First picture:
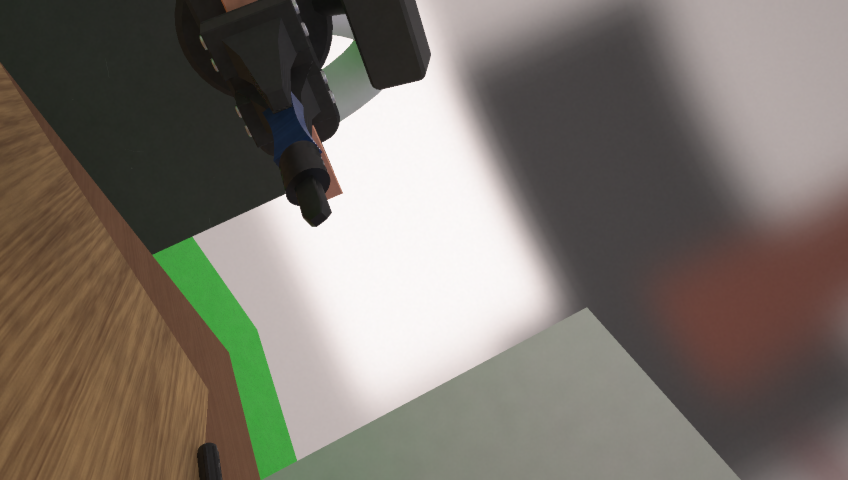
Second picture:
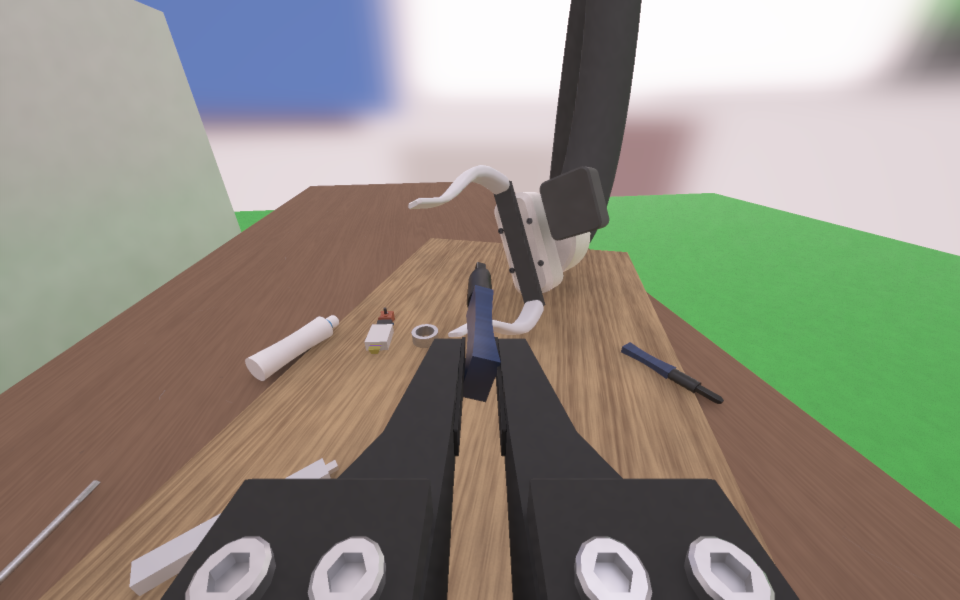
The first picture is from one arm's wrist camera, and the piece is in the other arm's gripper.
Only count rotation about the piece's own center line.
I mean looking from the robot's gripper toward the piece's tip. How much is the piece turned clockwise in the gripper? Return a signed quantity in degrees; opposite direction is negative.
16
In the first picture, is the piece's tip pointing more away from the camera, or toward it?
toward
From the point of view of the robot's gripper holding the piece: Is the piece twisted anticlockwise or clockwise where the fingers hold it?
clockwise
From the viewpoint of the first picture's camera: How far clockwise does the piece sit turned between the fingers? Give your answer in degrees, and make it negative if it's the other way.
-16
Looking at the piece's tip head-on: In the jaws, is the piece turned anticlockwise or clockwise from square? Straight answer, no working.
anticlockwise
